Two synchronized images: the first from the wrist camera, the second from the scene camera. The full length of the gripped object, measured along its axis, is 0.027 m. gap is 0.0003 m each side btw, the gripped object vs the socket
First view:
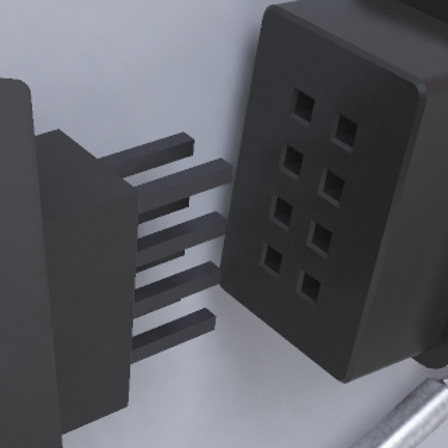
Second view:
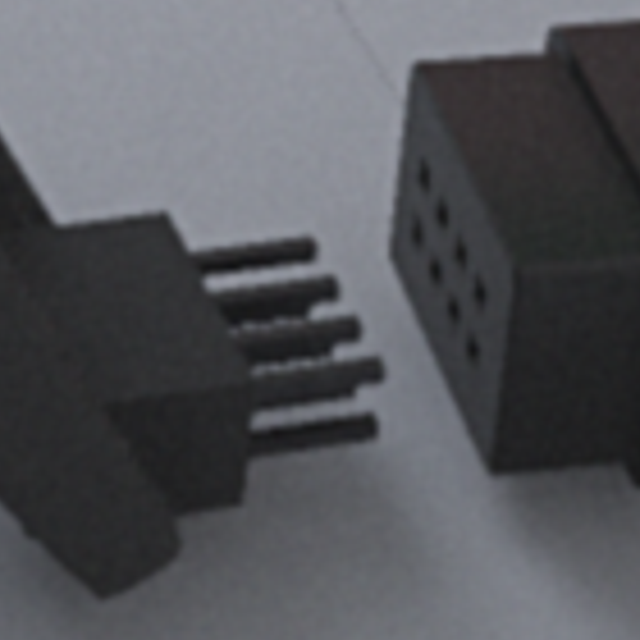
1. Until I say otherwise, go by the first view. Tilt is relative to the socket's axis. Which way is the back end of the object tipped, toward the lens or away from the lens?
Away from the lens

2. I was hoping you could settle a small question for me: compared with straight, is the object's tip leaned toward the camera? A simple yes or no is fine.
Yes

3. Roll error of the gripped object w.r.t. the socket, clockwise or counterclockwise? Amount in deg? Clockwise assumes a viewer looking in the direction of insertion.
0 deg

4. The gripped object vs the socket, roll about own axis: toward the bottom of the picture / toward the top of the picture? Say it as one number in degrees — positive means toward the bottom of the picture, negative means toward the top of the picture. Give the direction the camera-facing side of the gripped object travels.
0

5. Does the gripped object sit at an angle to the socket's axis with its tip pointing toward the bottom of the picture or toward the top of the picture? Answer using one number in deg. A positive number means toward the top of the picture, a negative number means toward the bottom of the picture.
3

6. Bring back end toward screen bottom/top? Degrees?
Toward screen top, 3°

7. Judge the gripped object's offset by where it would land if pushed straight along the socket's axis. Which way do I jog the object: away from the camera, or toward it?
toward

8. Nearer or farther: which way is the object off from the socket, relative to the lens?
Farther
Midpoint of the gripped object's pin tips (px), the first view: (199,233)
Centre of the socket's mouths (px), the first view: (304,200)
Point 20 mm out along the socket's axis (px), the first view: (116,254)
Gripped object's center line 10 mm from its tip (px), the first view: (103,268)
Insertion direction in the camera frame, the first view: [0.83, -0.27, 0.49]
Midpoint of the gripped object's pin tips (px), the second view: (344,336)
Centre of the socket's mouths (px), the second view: (448,264)
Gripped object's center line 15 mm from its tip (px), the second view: (149,363)
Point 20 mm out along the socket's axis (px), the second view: (186,287)
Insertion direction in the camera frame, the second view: [0.94, -0.04, 0.33]
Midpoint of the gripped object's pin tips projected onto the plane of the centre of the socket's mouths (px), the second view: (454,326)
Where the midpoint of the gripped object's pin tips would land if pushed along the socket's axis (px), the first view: (272,212)
